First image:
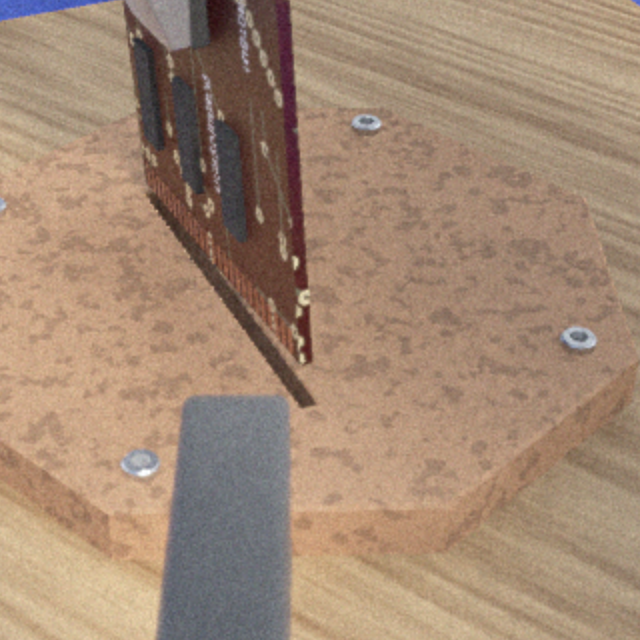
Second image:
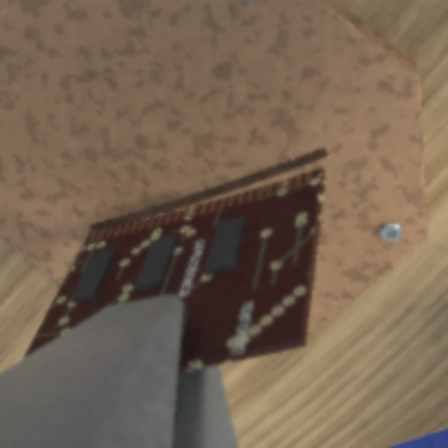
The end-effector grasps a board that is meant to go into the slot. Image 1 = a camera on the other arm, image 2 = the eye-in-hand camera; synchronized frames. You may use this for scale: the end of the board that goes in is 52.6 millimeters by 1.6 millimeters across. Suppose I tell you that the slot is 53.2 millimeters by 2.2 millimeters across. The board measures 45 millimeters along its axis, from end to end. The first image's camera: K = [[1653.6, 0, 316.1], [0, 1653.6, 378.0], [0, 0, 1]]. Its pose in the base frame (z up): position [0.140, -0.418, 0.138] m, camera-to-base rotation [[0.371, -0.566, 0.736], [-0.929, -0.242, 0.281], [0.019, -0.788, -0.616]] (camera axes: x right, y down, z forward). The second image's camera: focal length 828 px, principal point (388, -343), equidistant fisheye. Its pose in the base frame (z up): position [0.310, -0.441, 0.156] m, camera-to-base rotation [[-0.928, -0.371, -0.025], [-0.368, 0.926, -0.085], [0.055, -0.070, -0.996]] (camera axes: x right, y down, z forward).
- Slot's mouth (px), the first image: (223, 288)
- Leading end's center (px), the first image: (221, 265)
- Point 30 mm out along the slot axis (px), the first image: (219, 83)
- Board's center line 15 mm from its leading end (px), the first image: (211, 161)
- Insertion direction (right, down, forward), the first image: [-0.02, 0.79, 0.62]
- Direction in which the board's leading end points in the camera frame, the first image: [0.05, 0.82, 0.57]
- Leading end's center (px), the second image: (200, 207)
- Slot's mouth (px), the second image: (203, 196)
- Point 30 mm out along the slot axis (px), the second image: (177, 287)
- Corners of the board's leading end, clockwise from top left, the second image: (91, 231), (319, 167), (323, 173), (95, 236)
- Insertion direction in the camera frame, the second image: [-0.05, 0.07, 1.00]
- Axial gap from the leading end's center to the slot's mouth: 4 mm
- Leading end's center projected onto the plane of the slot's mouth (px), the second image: (203, 197)
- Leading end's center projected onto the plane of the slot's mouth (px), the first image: (222, 289)

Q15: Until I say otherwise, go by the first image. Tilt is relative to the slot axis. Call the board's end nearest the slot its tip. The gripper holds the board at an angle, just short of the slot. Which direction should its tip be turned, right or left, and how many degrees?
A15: Left, 4 degrees

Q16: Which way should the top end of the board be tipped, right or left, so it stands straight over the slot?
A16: It should be tipped right.

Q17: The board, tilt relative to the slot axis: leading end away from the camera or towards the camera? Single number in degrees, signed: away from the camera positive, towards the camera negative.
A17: -3

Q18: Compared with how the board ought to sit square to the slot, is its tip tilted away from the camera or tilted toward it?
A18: Toward it

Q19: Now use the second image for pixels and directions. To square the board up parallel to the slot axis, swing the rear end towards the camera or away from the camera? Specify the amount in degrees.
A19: 5° towards

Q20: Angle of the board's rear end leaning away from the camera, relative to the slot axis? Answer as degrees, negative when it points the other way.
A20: 5
